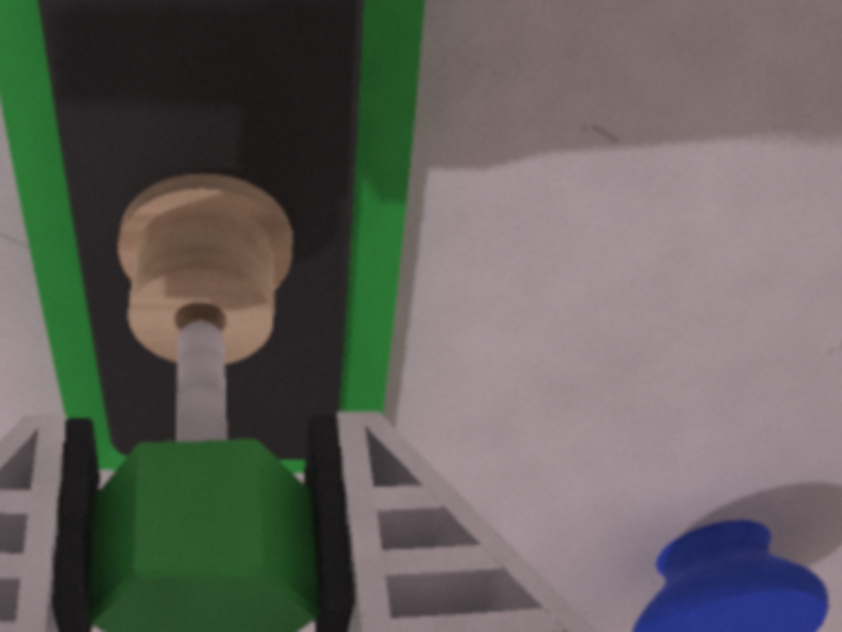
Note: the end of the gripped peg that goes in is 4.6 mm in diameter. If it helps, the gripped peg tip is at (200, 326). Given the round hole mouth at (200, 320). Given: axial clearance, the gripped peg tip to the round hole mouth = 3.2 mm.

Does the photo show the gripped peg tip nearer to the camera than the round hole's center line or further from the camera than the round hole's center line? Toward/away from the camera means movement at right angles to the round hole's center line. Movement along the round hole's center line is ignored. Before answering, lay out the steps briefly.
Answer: Tip at (200, 326), round hole at (200, 320)
Gap along the axis ≈ 3.2 mm
Pushed straight in, it lands at (202, 303)
Its miss has a component of 17.1 px nearer to the camera
Scale that way ≈ 6.53 px/mm
Offset = 17.1 / 6.53 = 2.6 mm
=> Nearer

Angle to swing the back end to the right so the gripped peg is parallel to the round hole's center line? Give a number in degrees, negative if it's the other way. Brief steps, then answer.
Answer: Tip at (200, 326)
30 mm back along its center line: (203, 595)
If it were straight, that would be at (182, 594)
The difference has a component of 20.8 px to the right
At about 12.05 px/mm, that's 20.8 / 12.05 = 1.7 mm
Its back end leans asin(1.7 / 30) = 3° that way, so its tip points to the left
=> -3

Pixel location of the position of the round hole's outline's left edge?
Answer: (173, 318)

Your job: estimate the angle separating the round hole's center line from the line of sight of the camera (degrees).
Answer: 48°

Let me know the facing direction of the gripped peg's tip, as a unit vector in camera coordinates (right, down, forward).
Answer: [0.00, -0.66, 0.75]

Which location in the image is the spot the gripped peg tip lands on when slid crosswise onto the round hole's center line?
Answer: (198, 343)
